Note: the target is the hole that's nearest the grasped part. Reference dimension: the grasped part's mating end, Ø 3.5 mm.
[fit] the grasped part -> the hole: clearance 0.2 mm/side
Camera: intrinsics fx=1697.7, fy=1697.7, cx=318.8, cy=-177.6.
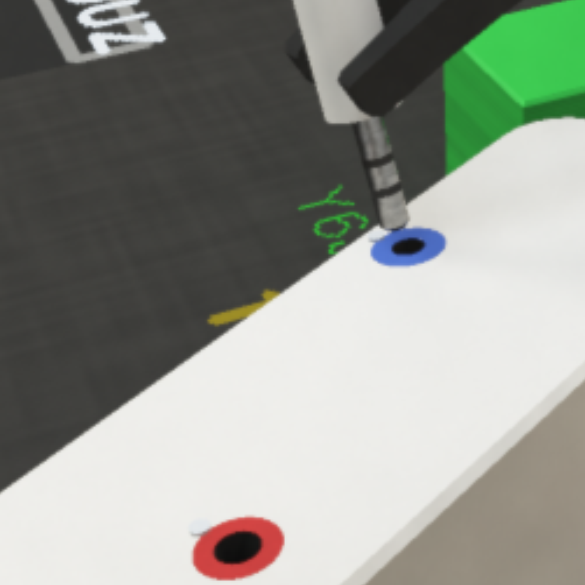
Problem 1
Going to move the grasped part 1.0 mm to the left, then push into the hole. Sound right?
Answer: No. That move goes the wrong way. Swing the grasped part's rear end 5 degrees to the right and 8 degrees toward the viewer, pivoting on its tip. Shift the grasped part 1.0 mm to the right. Then slide it straight in.
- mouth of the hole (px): [408, 247]
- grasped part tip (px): [395, 227]
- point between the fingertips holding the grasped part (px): [327, 83]
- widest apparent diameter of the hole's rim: 35 px
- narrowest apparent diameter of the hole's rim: 17 px
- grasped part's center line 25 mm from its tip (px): [338, 14]
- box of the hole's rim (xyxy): [391, 238, 425, 256]
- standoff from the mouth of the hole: 2.5 mm
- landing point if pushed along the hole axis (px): [399, 247]
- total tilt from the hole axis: 10 degrees
